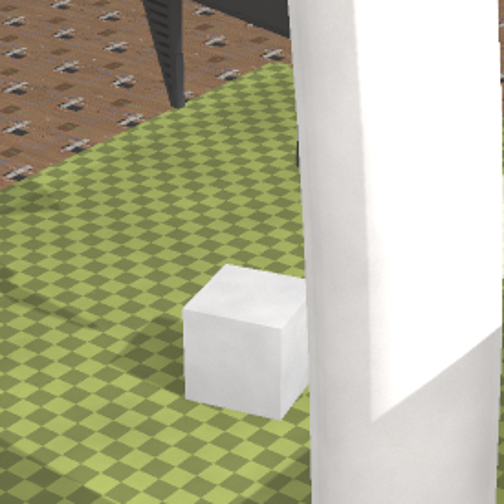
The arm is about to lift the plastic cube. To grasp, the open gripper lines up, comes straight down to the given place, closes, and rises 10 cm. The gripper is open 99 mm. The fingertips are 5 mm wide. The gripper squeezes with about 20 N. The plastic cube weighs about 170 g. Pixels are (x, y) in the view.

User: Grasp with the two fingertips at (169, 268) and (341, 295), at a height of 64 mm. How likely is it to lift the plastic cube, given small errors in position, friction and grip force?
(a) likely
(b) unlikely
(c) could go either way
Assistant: b
